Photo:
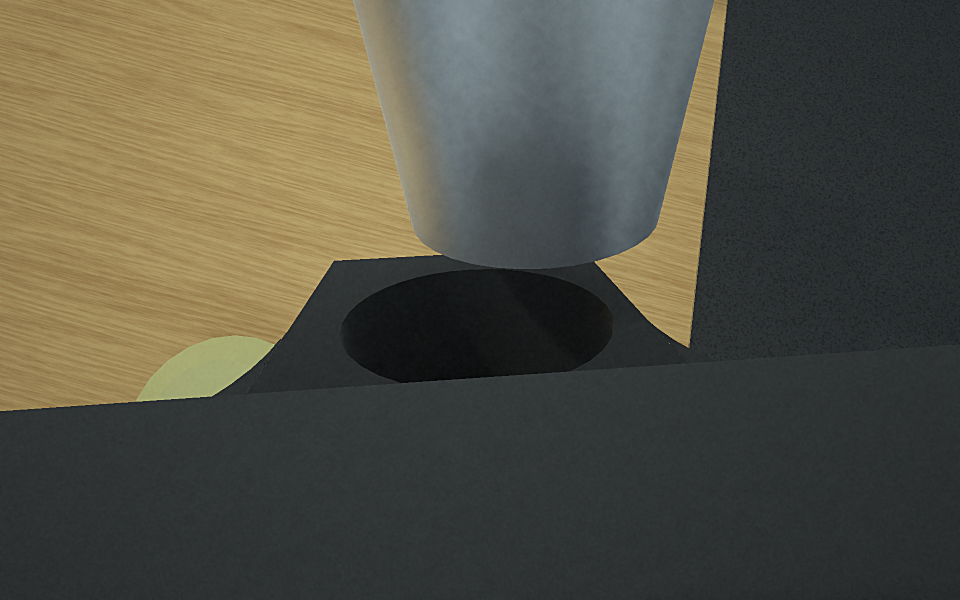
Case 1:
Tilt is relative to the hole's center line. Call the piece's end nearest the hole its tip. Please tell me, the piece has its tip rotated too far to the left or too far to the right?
Too far to the right.
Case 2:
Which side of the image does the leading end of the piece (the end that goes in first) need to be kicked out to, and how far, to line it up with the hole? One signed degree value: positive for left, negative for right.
2°
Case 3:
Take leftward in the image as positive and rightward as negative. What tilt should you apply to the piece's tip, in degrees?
2°
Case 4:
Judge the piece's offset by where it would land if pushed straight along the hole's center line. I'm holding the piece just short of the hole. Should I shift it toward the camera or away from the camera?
I should shift it toward the camera.
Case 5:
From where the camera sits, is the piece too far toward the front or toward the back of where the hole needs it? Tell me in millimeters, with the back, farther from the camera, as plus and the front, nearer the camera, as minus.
+13.1 mm
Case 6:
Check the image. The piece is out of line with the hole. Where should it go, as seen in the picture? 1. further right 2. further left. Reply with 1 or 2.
2
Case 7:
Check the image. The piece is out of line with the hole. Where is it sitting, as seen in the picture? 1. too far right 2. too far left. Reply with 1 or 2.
1
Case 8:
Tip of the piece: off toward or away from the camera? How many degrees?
Away, 10°
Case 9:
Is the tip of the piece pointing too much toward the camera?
No
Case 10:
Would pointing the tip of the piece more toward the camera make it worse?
No
